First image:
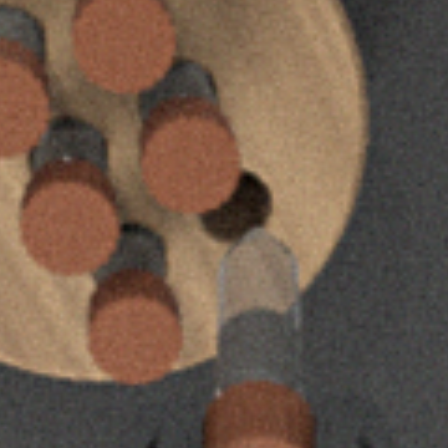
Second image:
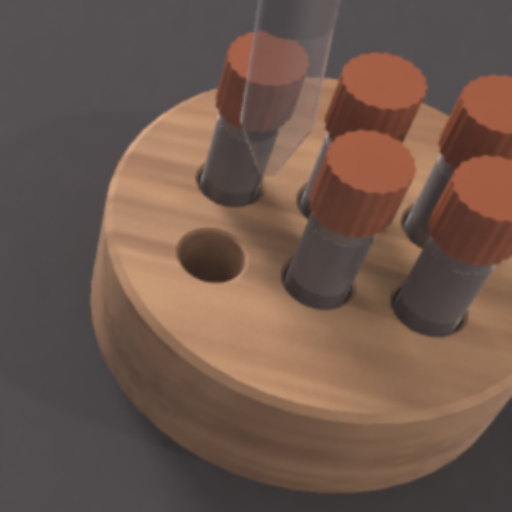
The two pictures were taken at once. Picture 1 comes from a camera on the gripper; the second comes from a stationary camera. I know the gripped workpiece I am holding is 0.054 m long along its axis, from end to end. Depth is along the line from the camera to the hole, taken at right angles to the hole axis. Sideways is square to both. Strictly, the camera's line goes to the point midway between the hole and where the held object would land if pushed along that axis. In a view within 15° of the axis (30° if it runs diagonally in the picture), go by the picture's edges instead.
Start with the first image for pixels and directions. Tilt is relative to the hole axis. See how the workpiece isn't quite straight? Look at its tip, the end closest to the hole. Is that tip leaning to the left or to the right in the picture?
Right
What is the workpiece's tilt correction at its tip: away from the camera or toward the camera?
The tip needs 8° away from the camera.
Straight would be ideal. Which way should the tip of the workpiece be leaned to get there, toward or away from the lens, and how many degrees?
Away from the lens, 8°
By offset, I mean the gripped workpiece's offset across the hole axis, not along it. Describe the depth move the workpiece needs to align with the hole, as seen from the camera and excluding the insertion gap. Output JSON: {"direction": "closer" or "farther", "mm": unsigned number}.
{"direction": "farther", "mm": 4.7}
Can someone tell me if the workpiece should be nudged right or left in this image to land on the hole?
It should be nudged left.
